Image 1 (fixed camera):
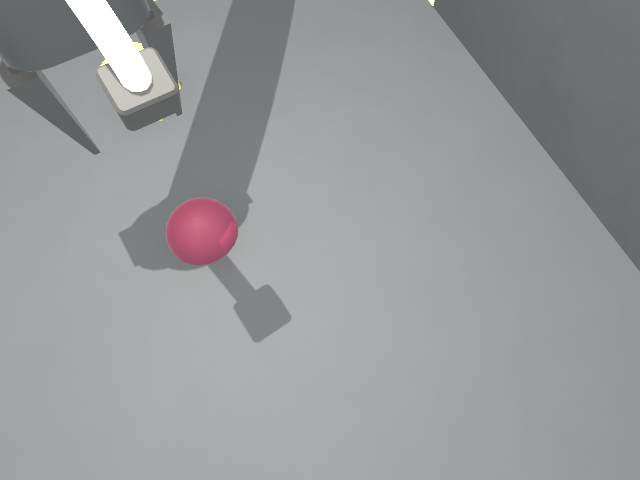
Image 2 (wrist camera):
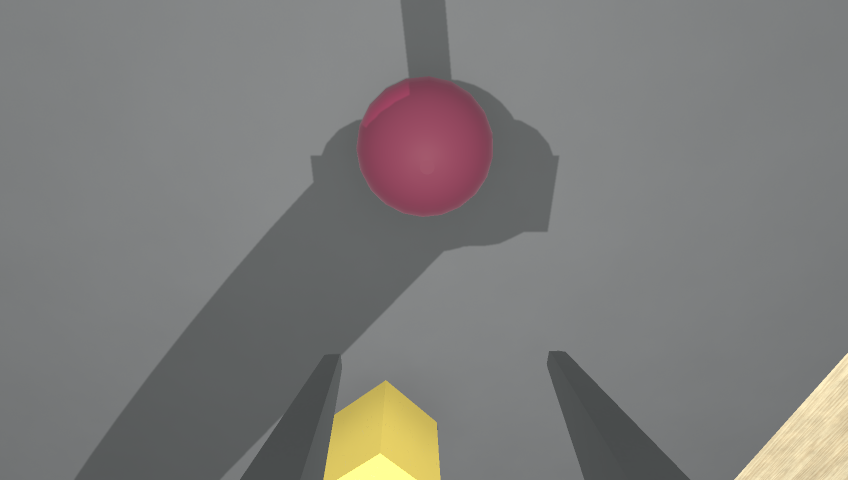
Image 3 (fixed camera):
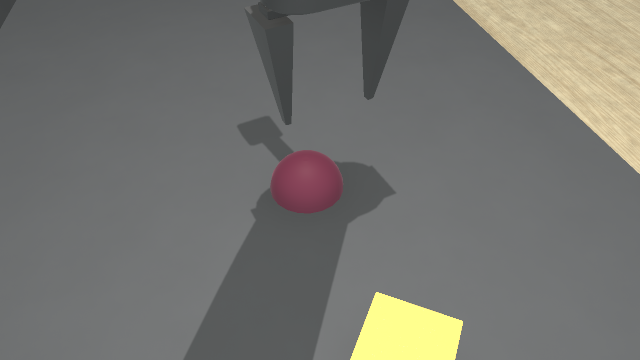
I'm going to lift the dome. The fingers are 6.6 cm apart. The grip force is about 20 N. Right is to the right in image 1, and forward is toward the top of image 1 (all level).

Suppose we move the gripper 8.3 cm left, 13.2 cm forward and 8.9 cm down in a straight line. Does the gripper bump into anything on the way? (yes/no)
yes
